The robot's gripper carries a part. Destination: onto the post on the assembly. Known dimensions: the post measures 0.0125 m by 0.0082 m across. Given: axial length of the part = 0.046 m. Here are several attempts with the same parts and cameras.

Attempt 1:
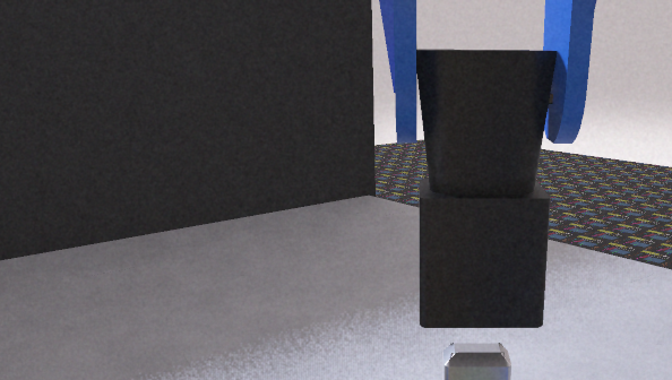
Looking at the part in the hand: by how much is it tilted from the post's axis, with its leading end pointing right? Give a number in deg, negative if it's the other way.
0
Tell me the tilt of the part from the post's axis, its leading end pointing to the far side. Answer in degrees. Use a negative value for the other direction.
0
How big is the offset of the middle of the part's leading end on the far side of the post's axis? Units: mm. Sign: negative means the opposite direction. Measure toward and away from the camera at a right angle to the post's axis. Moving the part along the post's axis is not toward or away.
0.0
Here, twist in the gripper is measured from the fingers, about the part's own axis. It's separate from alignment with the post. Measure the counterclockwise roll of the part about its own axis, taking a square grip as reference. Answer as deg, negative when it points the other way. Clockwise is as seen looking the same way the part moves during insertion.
0
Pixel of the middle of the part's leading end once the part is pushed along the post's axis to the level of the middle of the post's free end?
(476, 347)

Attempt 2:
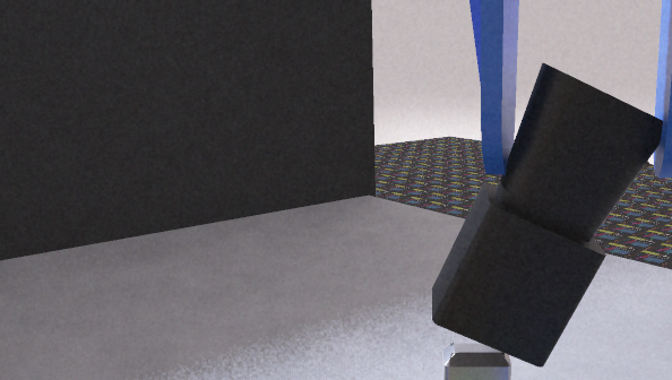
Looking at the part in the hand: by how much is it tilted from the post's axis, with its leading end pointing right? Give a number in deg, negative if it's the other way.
-24
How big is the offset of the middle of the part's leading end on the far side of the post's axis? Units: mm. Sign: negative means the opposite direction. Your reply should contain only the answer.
-1.2
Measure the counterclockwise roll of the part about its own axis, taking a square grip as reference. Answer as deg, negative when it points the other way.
13
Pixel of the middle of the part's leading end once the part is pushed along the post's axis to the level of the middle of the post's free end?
(484, 350)

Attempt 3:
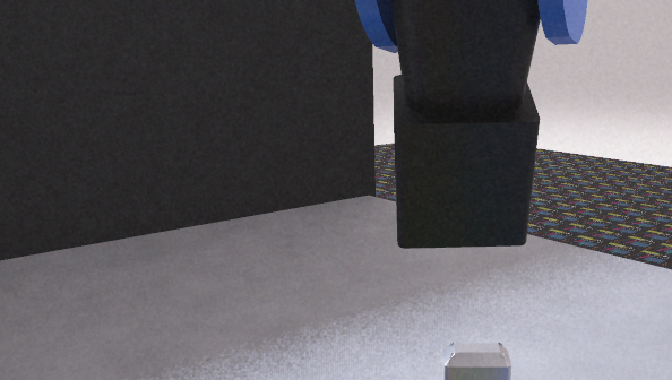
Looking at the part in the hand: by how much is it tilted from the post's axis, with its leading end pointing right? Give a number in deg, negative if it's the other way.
-1
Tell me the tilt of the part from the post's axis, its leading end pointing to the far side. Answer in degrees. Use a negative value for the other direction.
21
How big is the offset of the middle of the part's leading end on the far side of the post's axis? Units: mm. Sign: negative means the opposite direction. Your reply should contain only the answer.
-1.2
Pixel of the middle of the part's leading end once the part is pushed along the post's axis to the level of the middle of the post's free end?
(456, 350)

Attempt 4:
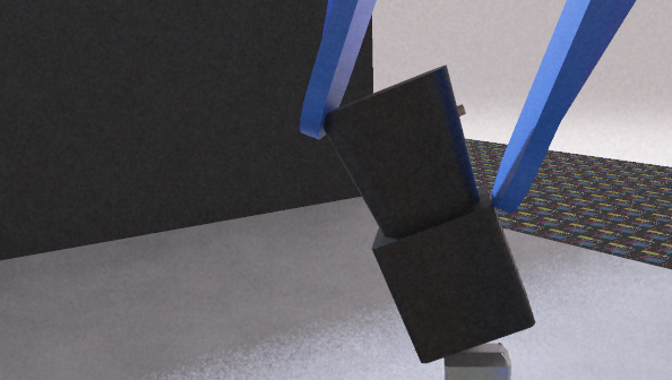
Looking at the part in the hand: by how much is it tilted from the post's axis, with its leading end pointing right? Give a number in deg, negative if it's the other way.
22
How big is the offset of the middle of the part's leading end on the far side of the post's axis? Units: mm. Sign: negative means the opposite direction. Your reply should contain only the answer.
0.3
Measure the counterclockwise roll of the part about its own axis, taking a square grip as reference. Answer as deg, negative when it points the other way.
0
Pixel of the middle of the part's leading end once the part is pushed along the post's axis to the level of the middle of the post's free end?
(475, 347)

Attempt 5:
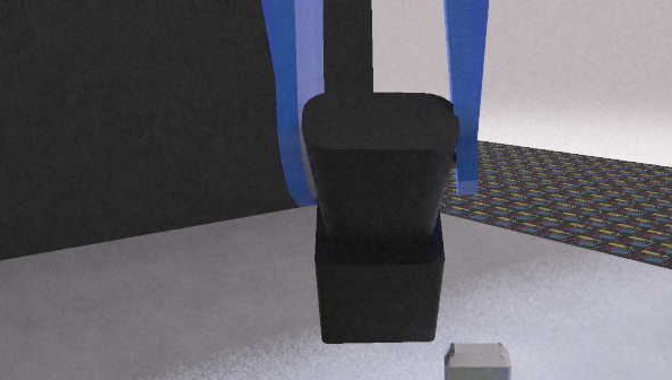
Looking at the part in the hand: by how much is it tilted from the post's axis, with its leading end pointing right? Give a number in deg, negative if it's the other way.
-3
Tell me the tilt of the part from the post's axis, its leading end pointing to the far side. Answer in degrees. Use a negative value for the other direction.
32
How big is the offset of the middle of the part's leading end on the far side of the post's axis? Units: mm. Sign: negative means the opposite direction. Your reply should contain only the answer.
8.9
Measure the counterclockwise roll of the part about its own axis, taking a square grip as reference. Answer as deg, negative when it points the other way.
2
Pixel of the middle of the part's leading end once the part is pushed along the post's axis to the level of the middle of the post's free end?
(378, 329)

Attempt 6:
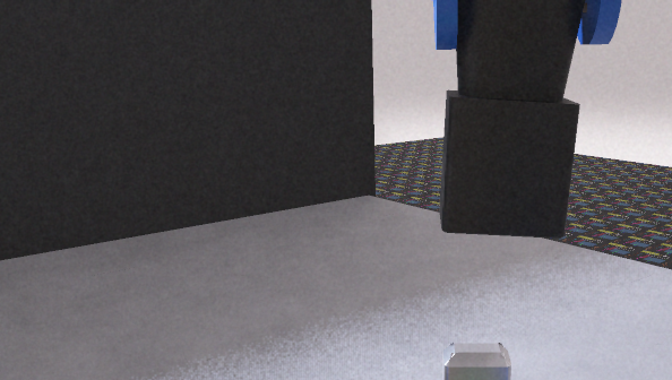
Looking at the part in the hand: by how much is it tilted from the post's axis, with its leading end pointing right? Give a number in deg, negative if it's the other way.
-3
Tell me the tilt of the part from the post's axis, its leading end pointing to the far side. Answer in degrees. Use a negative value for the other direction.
0
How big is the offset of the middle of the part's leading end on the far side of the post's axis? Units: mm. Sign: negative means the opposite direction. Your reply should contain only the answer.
5.4
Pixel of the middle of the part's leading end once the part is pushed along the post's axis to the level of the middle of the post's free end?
(494, 337)

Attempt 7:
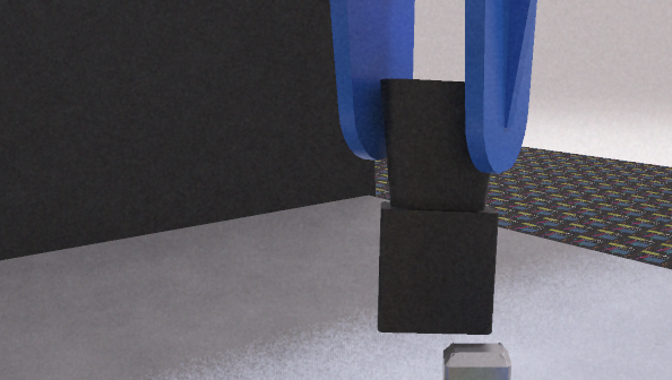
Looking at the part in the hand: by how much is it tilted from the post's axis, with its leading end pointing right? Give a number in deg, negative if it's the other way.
-2
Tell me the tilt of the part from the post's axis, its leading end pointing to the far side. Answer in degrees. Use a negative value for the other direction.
-8
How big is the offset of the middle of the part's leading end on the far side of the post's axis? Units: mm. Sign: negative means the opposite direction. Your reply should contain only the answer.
7.9
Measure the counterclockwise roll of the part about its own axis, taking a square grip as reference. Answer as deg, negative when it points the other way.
30
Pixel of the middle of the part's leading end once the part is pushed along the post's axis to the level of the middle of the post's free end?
(432, 330)

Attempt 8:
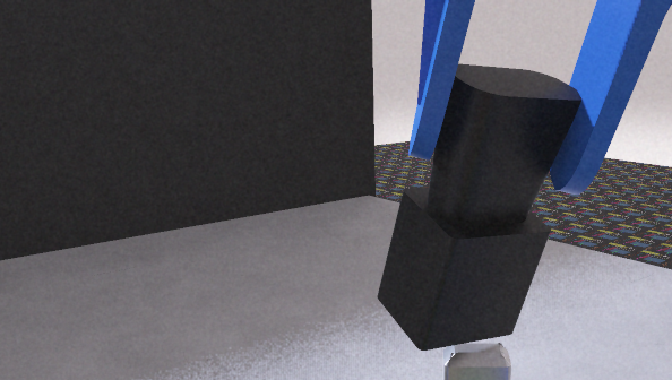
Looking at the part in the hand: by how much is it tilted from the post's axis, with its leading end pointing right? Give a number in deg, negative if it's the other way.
-14
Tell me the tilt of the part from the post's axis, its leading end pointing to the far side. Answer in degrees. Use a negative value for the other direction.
12
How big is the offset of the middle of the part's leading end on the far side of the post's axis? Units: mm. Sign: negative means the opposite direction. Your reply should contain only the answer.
2.8
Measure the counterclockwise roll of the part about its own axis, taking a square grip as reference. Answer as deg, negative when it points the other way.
32
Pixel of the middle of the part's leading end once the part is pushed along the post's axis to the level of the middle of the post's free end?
(444, 341)
